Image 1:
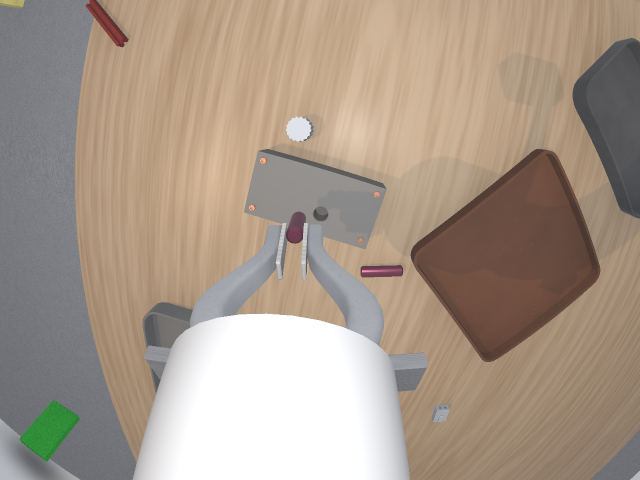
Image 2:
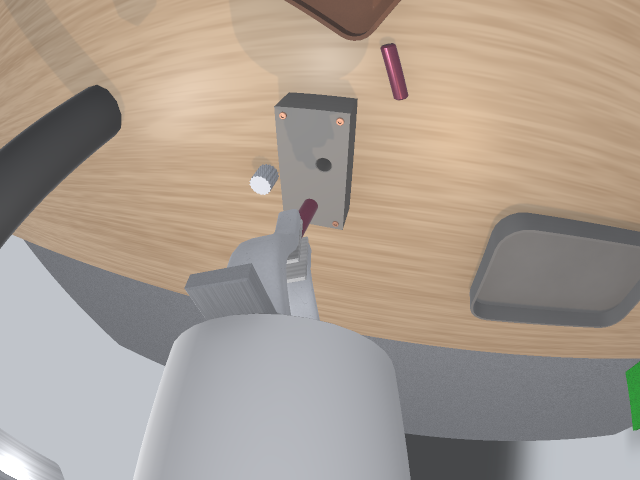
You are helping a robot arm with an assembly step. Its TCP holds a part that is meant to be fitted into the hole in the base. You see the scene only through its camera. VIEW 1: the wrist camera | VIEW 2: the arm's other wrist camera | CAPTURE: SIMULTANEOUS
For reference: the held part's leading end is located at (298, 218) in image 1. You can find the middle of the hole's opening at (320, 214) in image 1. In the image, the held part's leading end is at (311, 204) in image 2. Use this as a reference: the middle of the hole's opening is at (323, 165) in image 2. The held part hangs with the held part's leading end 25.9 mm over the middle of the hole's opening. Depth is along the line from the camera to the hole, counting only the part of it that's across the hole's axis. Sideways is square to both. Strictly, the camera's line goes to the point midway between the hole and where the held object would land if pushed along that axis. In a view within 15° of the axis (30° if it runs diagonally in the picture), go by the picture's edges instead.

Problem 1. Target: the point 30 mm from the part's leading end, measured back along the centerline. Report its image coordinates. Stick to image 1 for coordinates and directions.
(295, 233)
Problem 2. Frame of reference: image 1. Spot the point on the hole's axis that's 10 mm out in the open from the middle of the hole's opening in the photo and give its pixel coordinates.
(319, 218)
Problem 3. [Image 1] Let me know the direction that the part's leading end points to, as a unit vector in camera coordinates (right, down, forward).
[0.00, -0.33, 0.94]
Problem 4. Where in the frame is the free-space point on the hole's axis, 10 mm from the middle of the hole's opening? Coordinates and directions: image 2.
(319, 173)
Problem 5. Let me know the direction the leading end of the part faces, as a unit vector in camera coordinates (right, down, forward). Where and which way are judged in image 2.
[0.29, -0.62, 0.73]
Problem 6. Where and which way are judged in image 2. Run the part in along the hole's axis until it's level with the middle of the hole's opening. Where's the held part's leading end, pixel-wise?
(322, 180)
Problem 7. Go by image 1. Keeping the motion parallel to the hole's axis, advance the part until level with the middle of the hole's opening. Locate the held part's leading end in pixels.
(304, 208)
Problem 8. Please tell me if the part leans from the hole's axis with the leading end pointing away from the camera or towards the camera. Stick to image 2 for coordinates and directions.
away
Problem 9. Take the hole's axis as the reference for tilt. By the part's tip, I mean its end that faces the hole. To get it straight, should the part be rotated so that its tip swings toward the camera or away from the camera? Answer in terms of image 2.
Toward the camera
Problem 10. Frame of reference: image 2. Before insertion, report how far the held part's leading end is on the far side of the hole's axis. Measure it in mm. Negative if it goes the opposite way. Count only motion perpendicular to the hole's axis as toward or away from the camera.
11.3
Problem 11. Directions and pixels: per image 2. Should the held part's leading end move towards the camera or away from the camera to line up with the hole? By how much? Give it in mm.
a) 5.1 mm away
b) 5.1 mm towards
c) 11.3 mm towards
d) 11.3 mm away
c
